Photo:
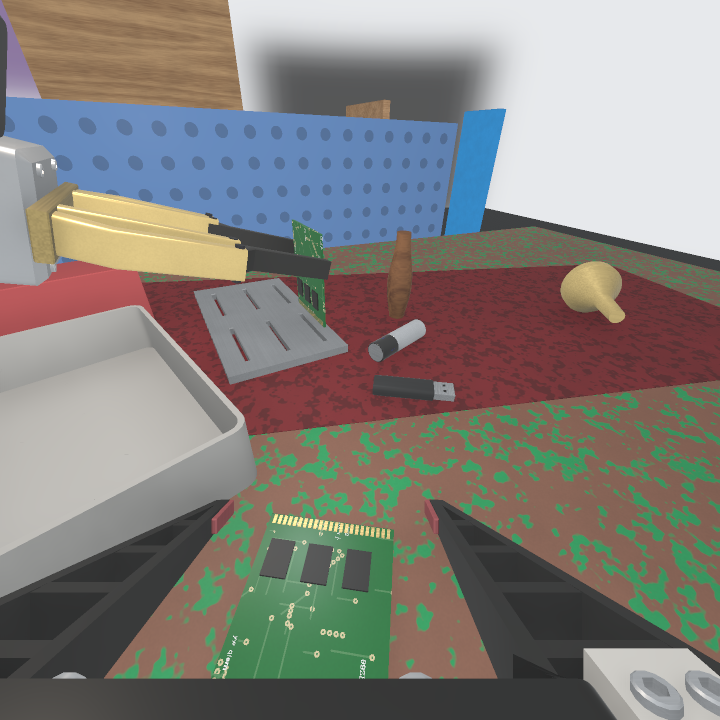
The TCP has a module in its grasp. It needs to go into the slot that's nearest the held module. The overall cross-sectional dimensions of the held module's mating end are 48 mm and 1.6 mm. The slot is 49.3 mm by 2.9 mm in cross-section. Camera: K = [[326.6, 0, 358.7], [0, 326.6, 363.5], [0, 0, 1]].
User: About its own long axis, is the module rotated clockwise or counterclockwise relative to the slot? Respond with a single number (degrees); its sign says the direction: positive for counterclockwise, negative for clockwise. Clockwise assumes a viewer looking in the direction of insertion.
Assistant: 0.0
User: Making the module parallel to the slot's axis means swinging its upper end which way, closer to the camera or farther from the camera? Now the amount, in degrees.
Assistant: 0.0 deg
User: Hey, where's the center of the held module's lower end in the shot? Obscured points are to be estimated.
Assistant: (311, 314)
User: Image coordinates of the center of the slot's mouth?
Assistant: (312, 326)
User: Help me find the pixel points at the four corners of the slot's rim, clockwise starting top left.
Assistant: (298, 313), (302, 313), (327, 339), (323, 340)
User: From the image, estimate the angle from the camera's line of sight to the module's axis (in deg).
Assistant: 64.5
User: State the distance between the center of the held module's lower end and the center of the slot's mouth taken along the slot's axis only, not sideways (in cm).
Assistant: 1.0
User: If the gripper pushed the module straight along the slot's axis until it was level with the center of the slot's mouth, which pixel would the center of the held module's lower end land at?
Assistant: (312, 326)
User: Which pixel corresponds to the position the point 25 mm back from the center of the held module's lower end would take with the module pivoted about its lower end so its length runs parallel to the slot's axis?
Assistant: (309, 282)
